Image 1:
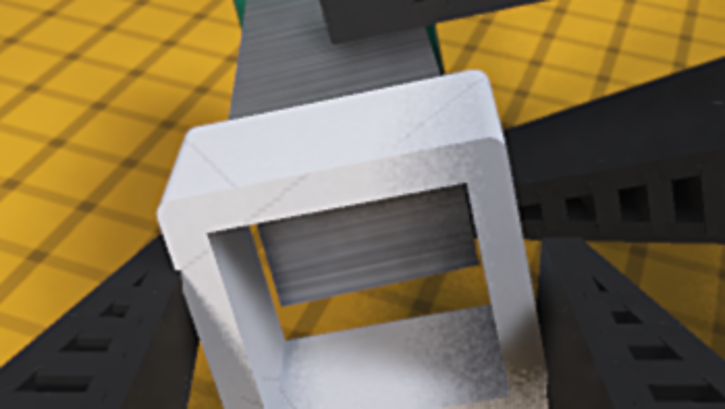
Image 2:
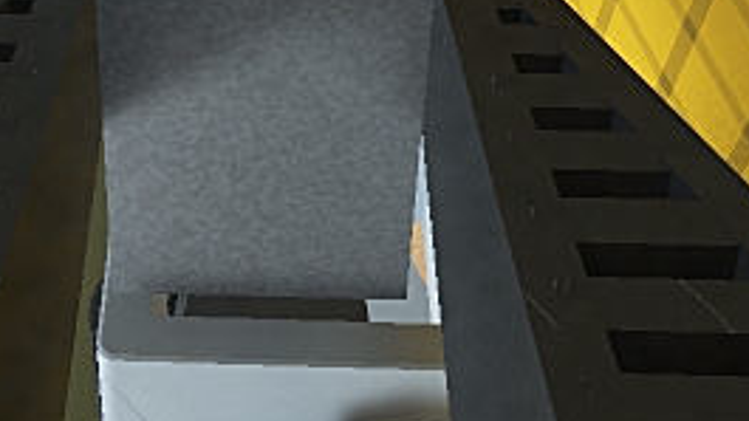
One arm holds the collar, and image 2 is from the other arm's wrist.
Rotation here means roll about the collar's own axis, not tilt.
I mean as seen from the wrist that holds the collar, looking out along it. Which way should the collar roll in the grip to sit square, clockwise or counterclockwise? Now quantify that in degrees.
clockwise, 12.9°

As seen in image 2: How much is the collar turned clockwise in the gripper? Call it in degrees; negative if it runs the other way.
12.9

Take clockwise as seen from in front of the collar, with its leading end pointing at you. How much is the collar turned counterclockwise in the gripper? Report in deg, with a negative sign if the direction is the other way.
-12.9
